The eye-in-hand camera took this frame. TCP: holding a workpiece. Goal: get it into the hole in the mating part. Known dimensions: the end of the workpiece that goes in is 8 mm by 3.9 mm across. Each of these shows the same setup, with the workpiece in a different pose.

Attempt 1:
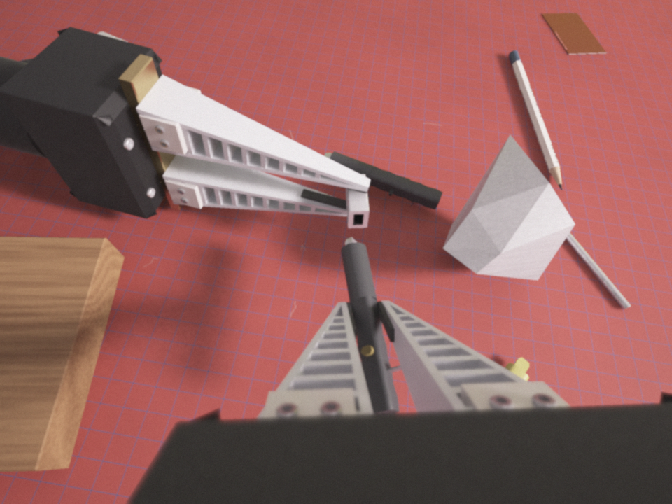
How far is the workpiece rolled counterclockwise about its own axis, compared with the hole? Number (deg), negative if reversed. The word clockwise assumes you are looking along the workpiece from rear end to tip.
30
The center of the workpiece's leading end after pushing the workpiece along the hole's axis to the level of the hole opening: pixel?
(350, 223)
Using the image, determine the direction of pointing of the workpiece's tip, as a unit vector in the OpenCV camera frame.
[-0.13, -0.84, 0.53]

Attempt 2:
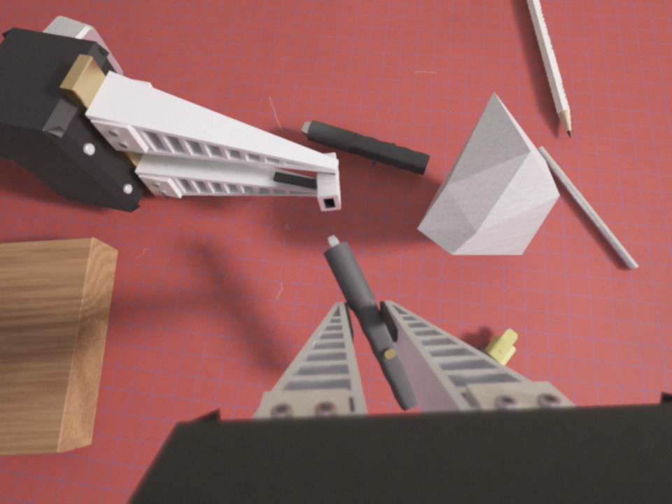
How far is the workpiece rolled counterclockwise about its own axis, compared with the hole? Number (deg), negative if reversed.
-7
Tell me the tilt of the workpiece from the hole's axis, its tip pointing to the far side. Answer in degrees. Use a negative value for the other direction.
-11
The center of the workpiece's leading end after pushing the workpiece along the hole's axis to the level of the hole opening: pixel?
(328, 202)
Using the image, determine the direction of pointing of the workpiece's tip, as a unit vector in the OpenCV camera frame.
[-0.43, -0.88, 0.18]

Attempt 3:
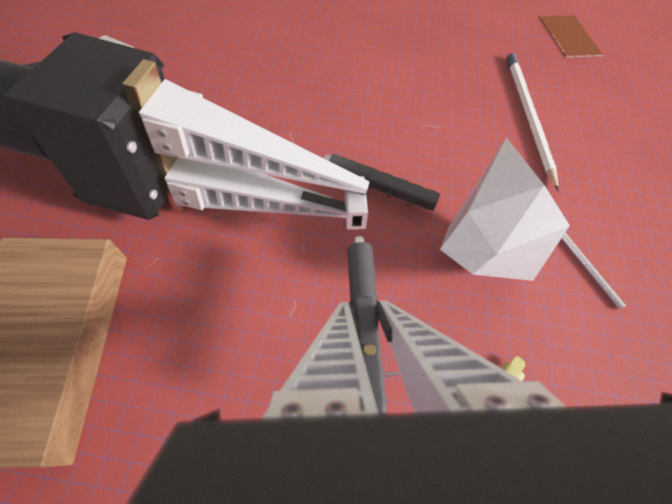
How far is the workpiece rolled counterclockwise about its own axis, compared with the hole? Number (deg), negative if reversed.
0
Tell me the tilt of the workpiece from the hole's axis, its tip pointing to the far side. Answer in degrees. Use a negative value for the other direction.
0
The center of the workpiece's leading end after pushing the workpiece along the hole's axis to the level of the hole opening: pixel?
(357, 221)
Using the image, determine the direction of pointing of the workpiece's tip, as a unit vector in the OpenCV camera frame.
[-0.04, -0.85, 0.52]

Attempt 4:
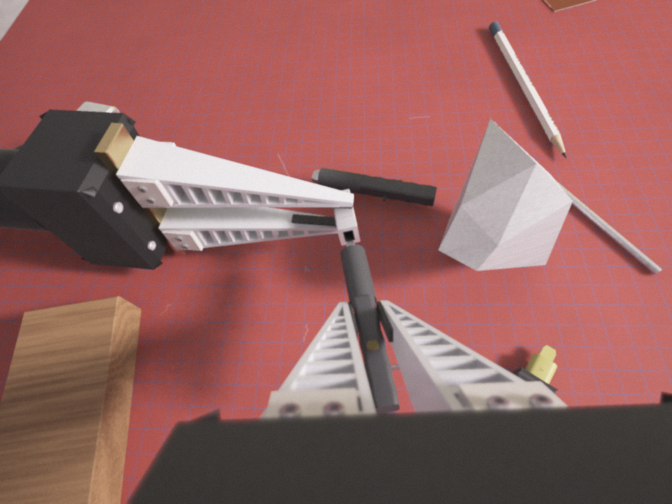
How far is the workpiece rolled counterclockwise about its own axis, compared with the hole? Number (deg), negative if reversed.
-1
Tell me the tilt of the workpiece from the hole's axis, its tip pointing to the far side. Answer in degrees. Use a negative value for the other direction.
5
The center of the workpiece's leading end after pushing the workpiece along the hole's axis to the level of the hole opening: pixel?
(349, 240)
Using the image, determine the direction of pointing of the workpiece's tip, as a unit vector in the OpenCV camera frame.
[-0.14, -0.78, 0.61]

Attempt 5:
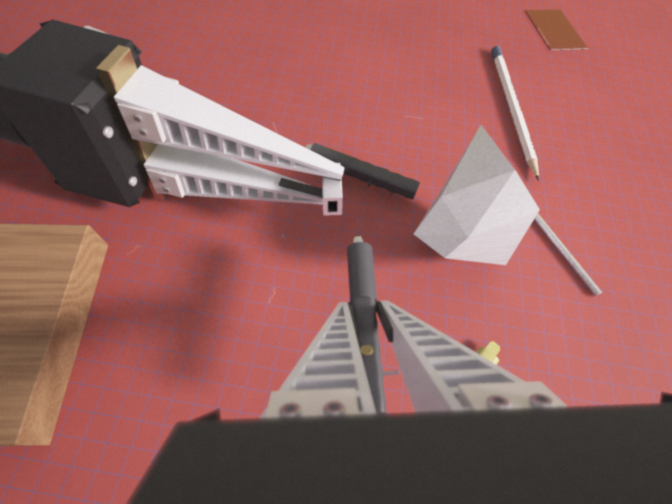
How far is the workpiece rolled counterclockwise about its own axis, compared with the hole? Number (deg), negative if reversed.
11
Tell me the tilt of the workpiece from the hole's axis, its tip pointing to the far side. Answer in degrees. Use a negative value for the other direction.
0
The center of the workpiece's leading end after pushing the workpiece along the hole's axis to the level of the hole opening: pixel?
(355, 208)
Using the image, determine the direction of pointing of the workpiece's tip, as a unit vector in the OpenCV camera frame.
[-0.04, -0.85, 0.52]

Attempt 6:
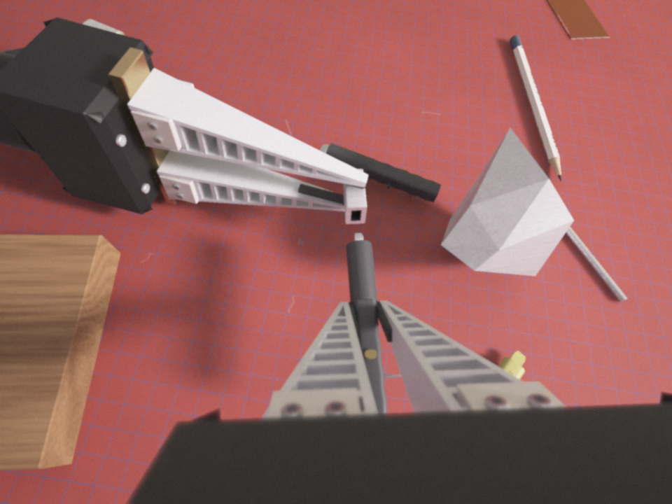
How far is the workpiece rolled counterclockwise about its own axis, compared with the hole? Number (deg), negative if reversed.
0
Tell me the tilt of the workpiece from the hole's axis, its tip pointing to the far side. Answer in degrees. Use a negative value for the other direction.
-5
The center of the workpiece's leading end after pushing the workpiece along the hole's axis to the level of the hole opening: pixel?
(356, 216)
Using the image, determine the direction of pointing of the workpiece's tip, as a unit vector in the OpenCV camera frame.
[-0.06, -0.91, 0.41]
